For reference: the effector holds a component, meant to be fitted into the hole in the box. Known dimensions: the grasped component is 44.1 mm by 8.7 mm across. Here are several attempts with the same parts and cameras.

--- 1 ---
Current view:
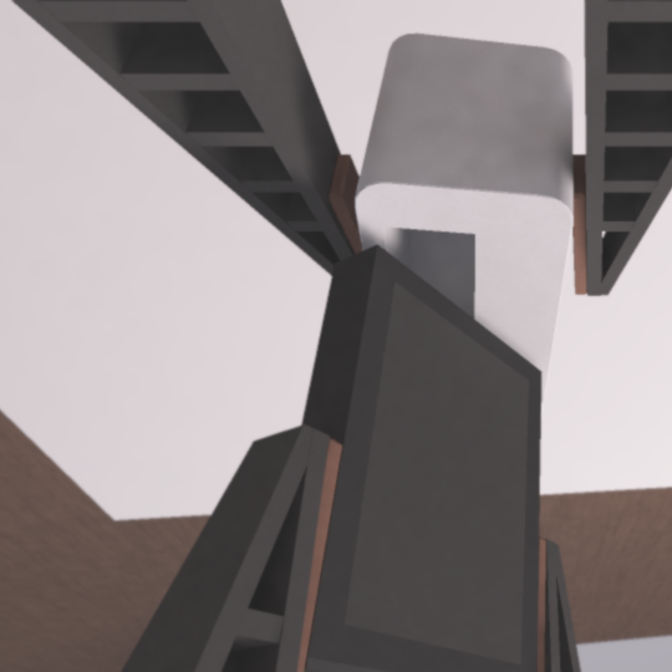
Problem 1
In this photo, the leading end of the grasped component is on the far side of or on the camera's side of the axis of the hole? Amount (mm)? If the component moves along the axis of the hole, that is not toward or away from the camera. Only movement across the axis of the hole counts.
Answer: camera's side, 4.0 mm

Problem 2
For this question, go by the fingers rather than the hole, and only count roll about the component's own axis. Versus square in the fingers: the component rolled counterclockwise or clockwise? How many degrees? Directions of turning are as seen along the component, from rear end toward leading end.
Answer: 0°

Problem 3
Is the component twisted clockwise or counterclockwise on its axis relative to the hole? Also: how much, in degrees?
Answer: counterclockwise, 37°

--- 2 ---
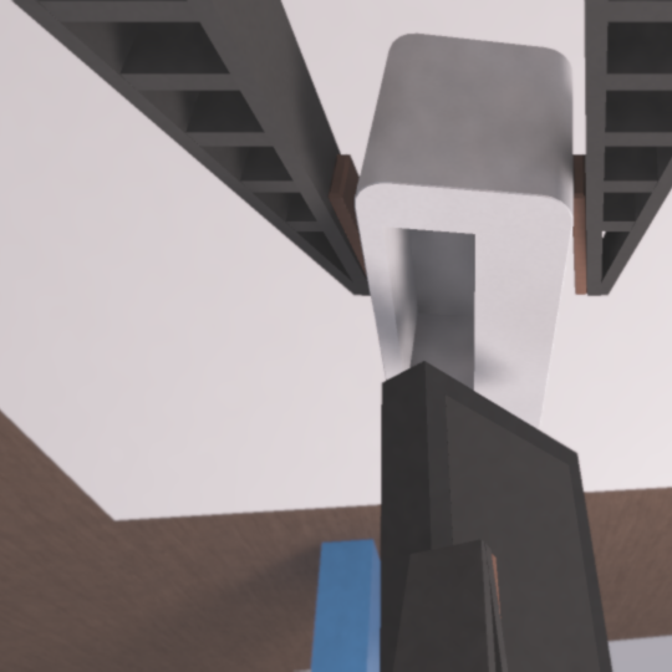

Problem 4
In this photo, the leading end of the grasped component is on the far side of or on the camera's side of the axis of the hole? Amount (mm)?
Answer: far side, 6.5 mm

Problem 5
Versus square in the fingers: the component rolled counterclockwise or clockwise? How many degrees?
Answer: counterclockwise, 21°

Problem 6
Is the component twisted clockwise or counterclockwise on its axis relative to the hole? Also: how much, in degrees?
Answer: counterclockwise, 38°

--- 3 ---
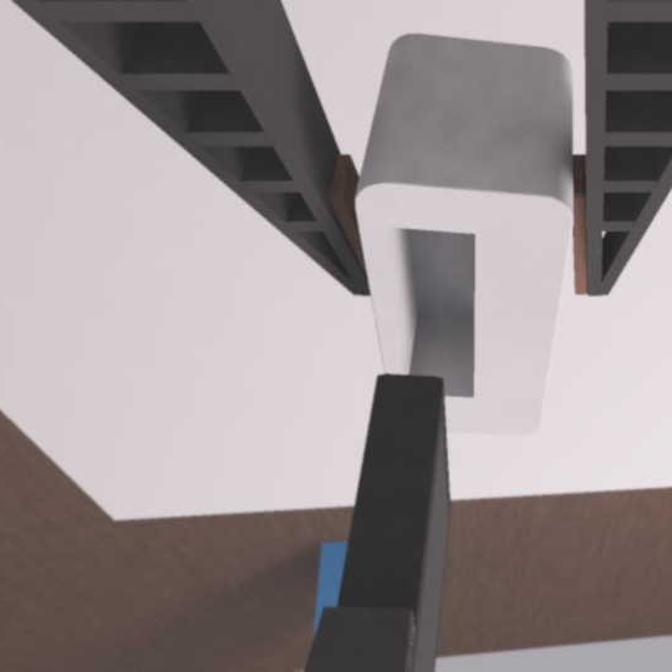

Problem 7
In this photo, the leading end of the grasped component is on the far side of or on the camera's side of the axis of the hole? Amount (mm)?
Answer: 0.0 mm

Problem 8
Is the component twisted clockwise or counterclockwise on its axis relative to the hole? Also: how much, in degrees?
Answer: 0°

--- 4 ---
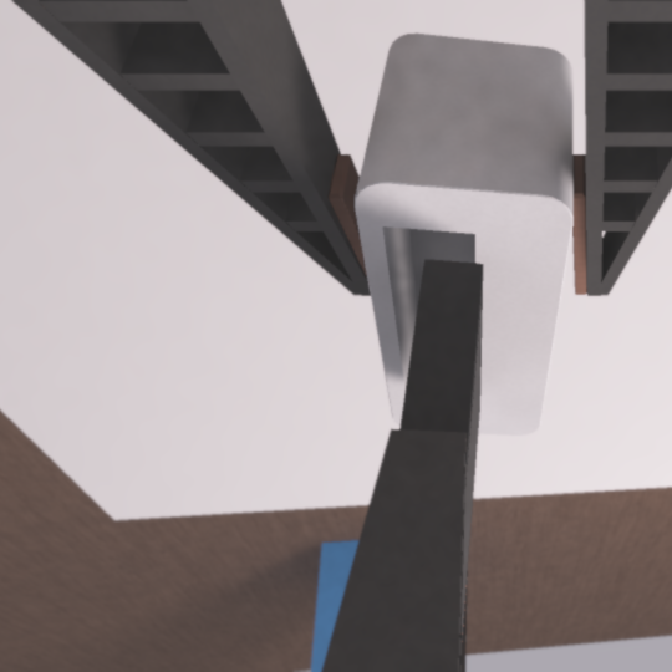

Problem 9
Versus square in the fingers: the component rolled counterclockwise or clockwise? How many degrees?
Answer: 0°

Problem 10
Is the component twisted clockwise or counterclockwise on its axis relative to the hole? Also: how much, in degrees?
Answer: 0°

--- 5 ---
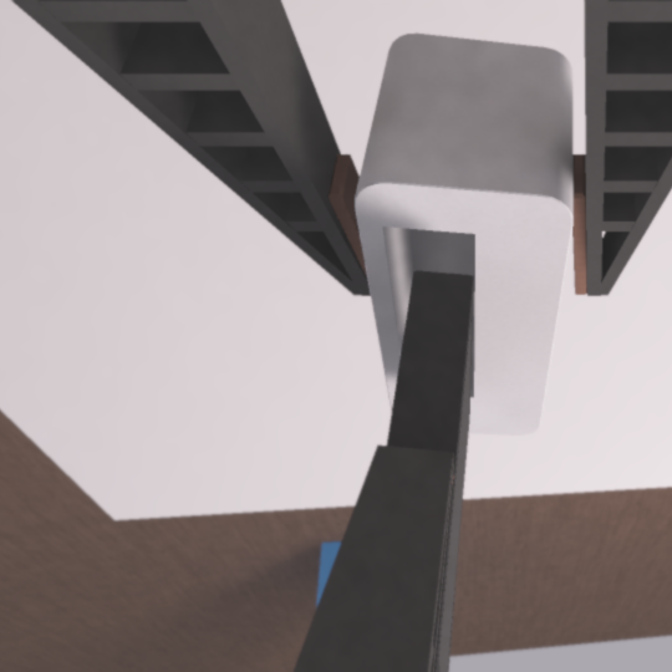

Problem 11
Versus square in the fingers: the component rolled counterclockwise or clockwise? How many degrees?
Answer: 0°

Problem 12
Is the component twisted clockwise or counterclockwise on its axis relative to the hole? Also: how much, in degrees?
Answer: clockwise, 1°

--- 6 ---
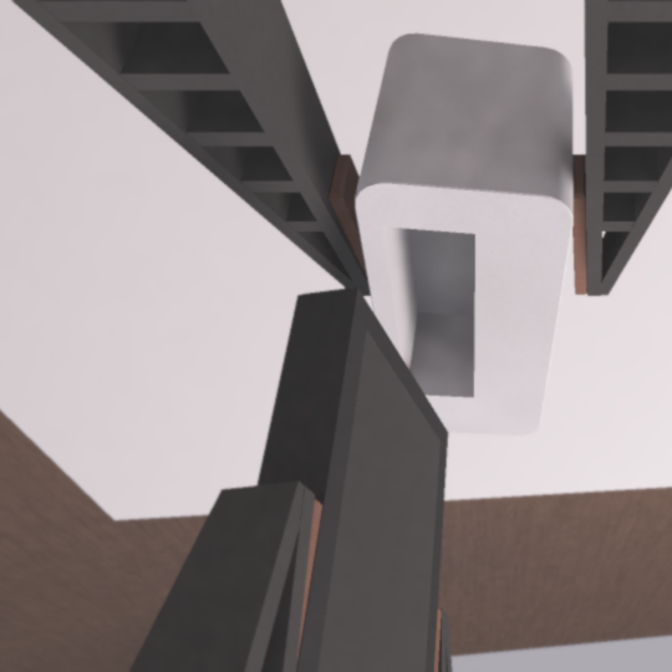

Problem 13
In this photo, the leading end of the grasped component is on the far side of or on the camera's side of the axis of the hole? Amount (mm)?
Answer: camera's side, 1.1 mm

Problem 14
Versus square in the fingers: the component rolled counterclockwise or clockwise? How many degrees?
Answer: 0°

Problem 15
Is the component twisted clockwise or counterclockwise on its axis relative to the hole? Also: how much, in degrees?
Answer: counterclockwise, 15°

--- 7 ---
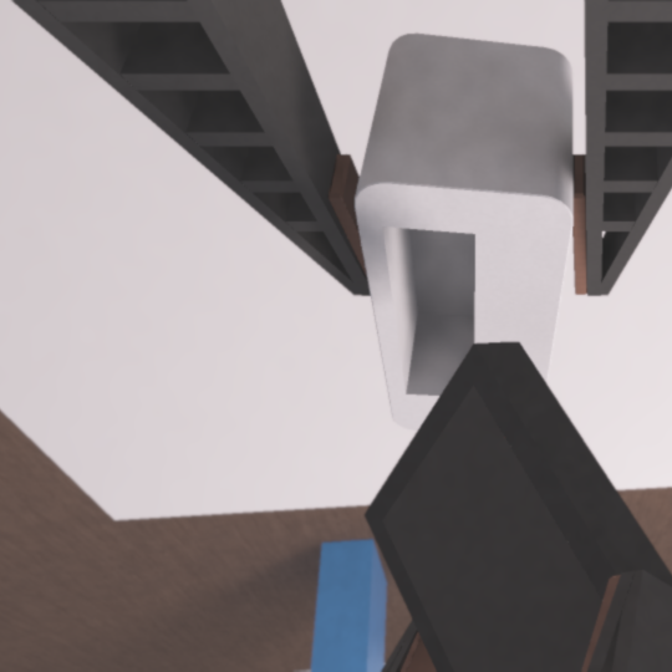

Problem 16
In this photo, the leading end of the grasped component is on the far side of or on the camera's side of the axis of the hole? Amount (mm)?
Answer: far side, 2.6 mm

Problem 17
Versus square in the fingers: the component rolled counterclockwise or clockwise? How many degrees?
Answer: clockwise, 9°

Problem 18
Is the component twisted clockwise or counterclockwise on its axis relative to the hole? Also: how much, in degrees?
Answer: clockwise, 29°

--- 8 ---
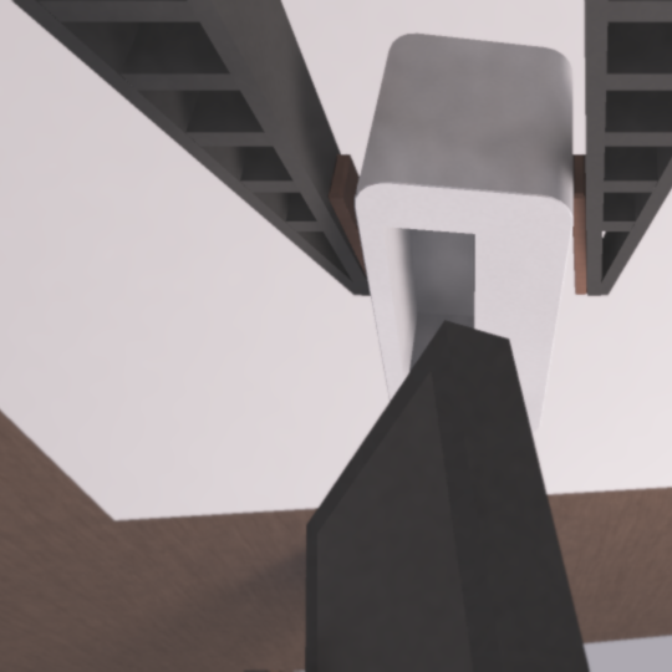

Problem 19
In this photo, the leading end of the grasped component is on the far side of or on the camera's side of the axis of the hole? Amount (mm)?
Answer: camera's side, 16.5 mm

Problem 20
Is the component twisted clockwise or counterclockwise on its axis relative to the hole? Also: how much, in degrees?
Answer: clockwise, 28°
